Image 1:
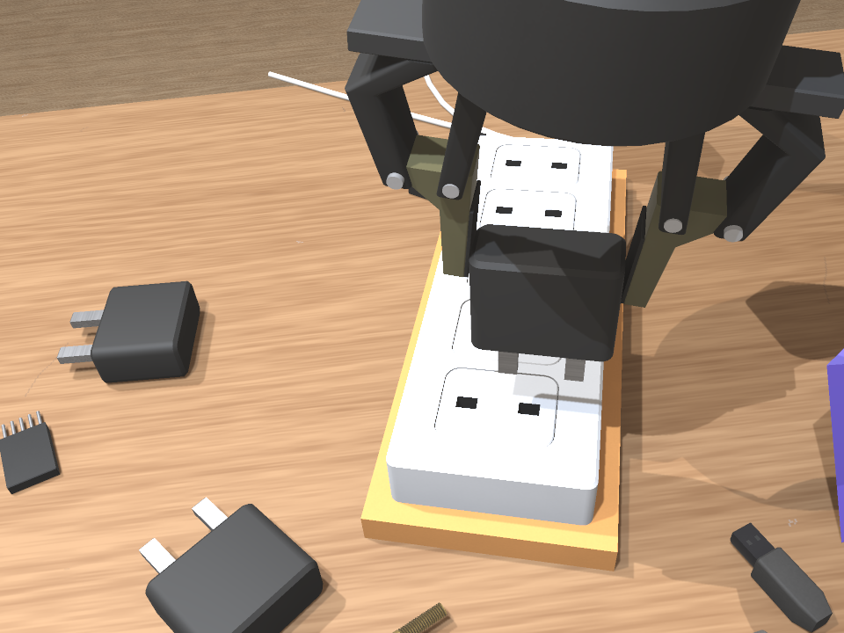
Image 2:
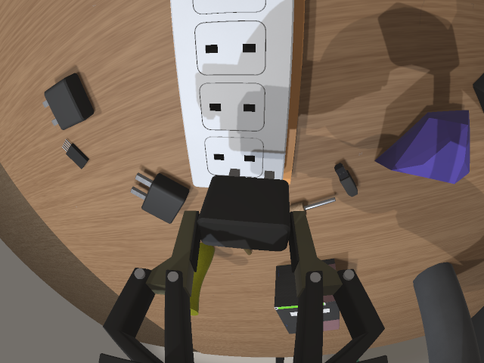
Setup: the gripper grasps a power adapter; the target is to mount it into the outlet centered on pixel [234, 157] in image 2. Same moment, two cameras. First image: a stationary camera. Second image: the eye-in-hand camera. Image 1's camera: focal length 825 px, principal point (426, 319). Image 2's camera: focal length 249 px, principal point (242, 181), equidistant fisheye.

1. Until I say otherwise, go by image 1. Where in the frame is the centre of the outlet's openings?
(497, 405)
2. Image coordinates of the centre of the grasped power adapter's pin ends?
(540, 373)
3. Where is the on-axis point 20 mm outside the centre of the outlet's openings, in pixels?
(497, 367)
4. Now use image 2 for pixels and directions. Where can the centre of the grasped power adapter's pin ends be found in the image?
(252, 171)
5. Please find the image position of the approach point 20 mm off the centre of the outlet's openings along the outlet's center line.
(229, 174)
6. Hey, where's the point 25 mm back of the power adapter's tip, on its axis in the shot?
(248, 197)
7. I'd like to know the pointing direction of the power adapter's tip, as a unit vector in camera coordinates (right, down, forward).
[0.12, -0.61, 0.78]
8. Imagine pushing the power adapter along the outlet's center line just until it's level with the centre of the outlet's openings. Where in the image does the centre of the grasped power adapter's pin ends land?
(254, 157)
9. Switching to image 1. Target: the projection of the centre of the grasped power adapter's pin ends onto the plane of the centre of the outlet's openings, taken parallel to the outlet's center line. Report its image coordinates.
(539, 407)
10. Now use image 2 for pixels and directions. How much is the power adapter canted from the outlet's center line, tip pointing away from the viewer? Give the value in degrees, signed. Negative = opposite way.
0
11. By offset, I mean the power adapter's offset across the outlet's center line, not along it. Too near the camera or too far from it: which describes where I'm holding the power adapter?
Too near the camera.
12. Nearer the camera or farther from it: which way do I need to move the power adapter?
Farther from it.
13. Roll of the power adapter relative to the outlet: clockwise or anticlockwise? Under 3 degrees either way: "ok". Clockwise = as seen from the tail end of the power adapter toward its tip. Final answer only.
ok
